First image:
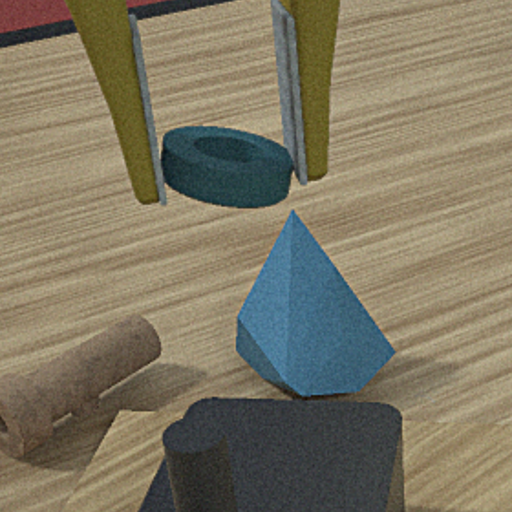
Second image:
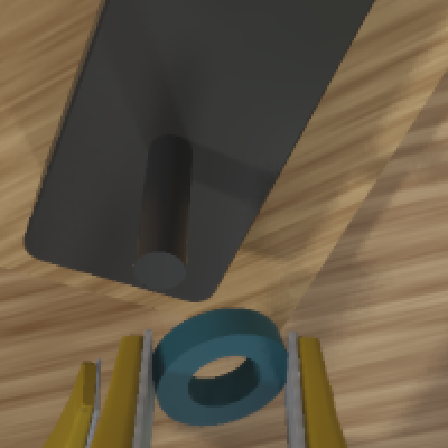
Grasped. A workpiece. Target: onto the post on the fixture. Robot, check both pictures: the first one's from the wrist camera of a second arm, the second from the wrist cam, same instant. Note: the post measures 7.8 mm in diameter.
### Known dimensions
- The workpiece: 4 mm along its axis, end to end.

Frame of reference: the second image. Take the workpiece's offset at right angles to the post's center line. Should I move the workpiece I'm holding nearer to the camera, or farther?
I should move it farther.

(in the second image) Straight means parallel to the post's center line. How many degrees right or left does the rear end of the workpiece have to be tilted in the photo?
15° left.

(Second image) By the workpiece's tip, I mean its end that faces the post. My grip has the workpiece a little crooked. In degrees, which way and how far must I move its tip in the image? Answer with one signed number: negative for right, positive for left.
-15°

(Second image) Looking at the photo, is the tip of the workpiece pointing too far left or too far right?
It's pointing too far left.

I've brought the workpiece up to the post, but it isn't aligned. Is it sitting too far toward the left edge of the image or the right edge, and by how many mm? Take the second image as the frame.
The right edge, 8 mm

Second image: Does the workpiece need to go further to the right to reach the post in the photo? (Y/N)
N
